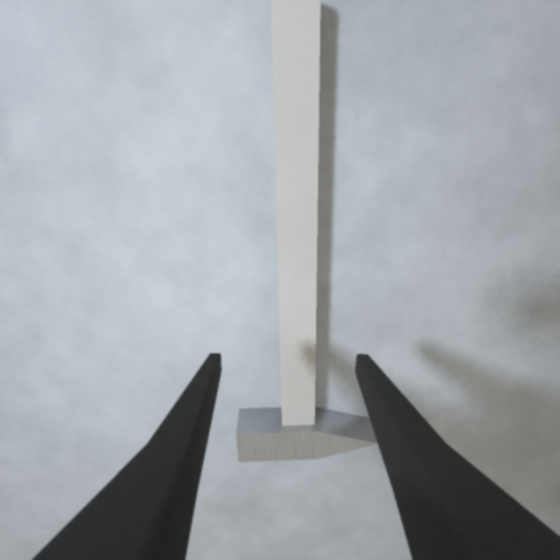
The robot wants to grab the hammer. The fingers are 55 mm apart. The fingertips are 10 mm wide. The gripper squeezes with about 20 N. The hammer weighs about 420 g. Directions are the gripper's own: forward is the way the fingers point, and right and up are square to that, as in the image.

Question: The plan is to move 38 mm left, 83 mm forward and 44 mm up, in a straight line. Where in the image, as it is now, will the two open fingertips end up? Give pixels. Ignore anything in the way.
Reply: (171, 215) and (266, 216)

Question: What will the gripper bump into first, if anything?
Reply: The hammer
